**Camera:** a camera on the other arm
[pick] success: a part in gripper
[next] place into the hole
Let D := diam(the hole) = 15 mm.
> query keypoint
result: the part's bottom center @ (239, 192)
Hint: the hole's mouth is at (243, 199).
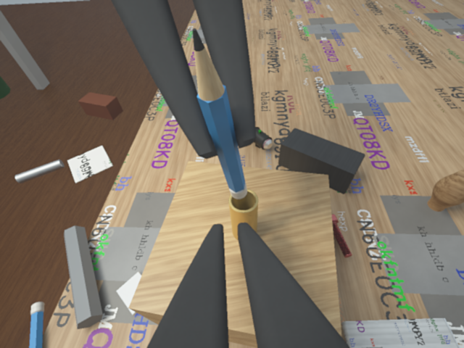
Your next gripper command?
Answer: Swing the part's top 5° right and 10° away from the camera, pivoting on its bottom. Shift the part 2 mm right and 3 mm away from the camera. Then push it straight in.

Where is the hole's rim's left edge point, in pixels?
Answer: (231, 200)

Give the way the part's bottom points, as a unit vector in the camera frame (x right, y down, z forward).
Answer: [0.14, 0.48, 0.87]

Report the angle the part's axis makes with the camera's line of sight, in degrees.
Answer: 26

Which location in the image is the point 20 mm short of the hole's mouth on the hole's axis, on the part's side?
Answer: (242, 179)

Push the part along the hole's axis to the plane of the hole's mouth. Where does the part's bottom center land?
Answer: (239, 203)
